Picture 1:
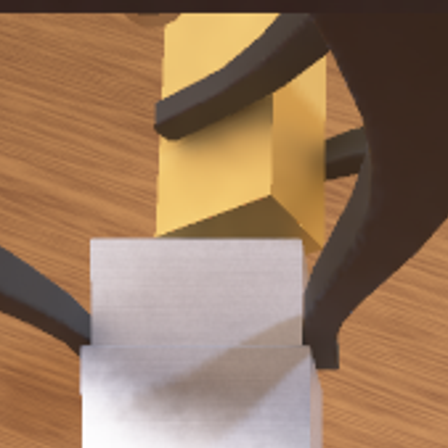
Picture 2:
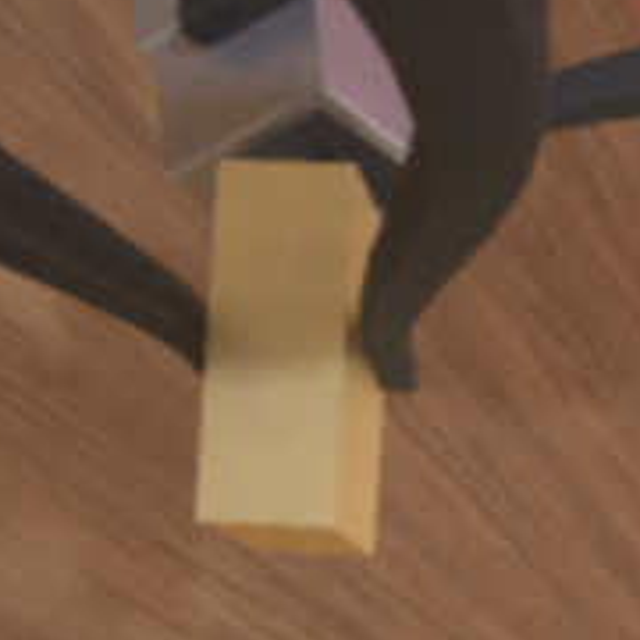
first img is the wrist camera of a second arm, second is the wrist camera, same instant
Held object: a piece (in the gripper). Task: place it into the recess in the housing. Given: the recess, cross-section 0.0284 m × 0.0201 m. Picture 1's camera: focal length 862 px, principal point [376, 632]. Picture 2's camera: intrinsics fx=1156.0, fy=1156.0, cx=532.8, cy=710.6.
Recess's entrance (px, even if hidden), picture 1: [211, 267]
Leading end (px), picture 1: [240, 243]
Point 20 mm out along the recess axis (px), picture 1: [210, 163]
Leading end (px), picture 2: [312, 206]
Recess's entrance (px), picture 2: [334, 193]
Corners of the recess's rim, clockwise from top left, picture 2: [213, 179], [321, 120], [444, 207], [344, 254]
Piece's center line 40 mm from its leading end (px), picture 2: [294, 485]
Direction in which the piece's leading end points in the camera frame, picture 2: [0.06, -1.00, 0.00]
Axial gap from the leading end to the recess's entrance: 4.7 mm
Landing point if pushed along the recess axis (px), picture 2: [309, 176]
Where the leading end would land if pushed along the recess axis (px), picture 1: [240, 267]
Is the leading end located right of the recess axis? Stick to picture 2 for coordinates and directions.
No
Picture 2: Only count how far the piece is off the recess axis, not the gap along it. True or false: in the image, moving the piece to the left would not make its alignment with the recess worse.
False
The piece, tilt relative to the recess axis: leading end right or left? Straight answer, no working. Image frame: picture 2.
Right
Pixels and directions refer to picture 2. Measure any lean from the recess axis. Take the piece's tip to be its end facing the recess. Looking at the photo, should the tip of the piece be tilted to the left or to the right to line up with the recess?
To the left.
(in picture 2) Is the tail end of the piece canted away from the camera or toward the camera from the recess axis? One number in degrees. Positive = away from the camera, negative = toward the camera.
8
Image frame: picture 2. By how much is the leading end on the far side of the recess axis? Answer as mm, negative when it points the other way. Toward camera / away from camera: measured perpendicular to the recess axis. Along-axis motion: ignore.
-4.7
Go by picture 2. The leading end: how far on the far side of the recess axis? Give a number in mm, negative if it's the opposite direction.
-4.7
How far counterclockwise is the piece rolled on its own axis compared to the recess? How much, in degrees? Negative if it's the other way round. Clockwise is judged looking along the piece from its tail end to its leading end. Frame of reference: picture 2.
-28
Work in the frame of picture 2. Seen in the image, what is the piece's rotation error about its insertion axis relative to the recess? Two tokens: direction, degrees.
clockwise 28
